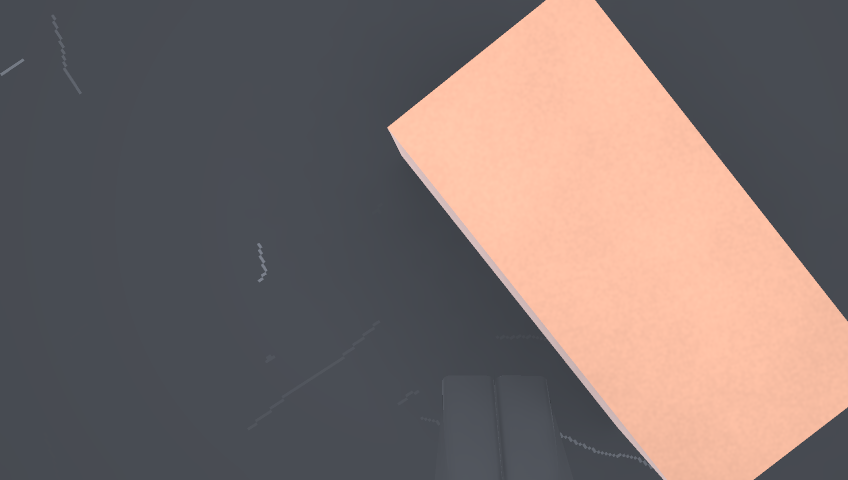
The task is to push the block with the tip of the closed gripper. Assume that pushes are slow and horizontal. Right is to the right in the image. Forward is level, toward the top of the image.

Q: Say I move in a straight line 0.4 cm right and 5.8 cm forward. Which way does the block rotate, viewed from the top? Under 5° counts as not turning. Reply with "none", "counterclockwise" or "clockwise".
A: clockwise
